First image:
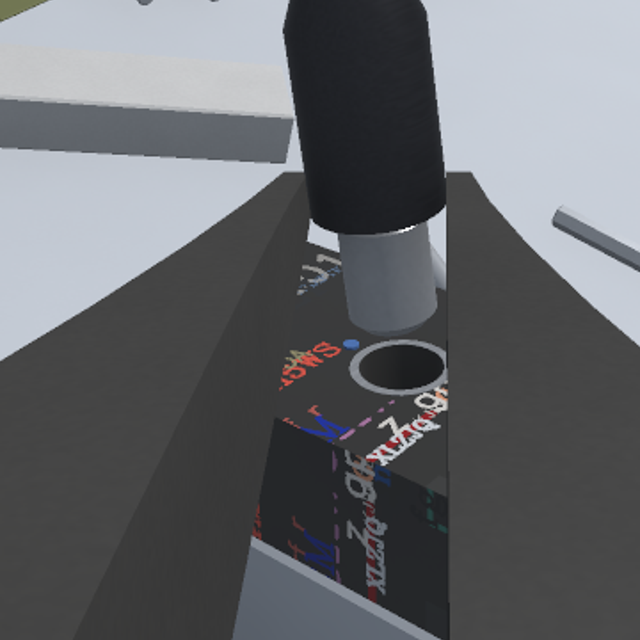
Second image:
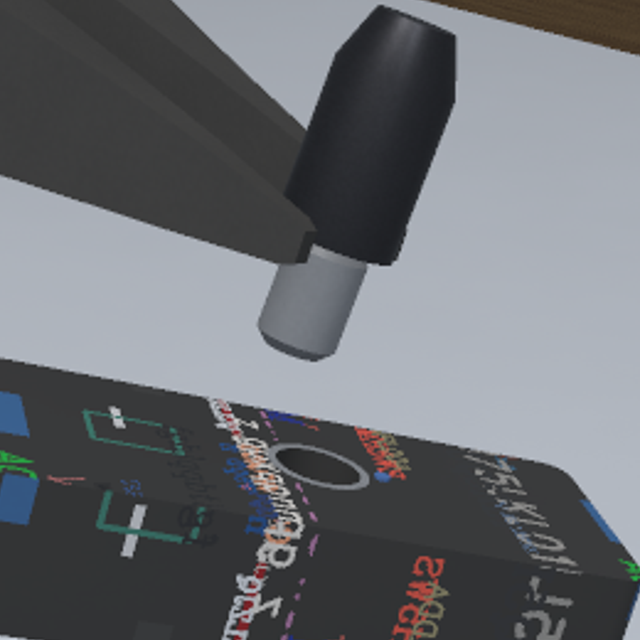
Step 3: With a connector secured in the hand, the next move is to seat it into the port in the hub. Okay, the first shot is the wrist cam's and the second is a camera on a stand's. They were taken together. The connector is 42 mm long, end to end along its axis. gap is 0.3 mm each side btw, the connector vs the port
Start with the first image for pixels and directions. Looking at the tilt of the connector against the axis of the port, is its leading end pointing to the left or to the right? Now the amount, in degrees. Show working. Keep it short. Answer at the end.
Leading end at (394, 320)
30 mm back along its center line: (360, 63)
If it were straight, that would be at (390, 62)
The difference has a component of 30.4 px to the left
At about 9.7 px/mm, that's 30.4 / 9.7 = 3.1 mm
Its tail end leans asin(3.1 / 30) = 6° that way, so its leading end points to the right
Answer: 6° right

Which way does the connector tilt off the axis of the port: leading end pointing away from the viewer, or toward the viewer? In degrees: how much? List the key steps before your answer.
If it were straight, the connector would be seen about 61° from end-on
It's seen about 62° from end-on
Its tail end leans 62 - 61 = 1° away from the viewer, so its leading end points toward the viewer
Answer: 1° toward

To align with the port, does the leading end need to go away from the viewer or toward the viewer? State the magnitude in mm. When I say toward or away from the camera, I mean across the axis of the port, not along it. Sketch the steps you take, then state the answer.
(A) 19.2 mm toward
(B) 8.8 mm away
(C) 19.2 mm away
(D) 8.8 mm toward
The first image: leading end at (394, 320), port at (401, 366)
The second image: leading end at (291, 349), port at (318, 466)
Let g be the gap along the axis, d the offset away from the first image's camera, and s the offset to the right in the first image
s ≈ -0.7 mm
In the first image it looks 5.0 mm out along the axis: 0.85 g + 0.52 d = 5.0
In the second image it looks -7.0 mm across the axis (right is positive): 0.84 d - 0.55 s = -7.0
Solving: g = 11.3 mm, d = -8.8 mm
Answer: B
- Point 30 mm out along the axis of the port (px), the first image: (398, 133)
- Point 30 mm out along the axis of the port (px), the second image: (390, 229)
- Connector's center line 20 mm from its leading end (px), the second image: (351, 193)
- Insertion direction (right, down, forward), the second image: [-0.31, 0.91, 0.26]
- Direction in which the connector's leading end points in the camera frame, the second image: [-0.38, 0.91, 0.18]
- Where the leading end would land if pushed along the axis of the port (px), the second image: (266, 435)
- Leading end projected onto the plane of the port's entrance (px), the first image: (395, 408)

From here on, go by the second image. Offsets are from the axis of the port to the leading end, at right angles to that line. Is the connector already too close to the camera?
No

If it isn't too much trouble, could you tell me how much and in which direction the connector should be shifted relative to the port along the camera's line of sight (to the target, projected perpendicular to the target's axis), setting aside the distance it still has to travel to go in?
5.5 mm toward the camera
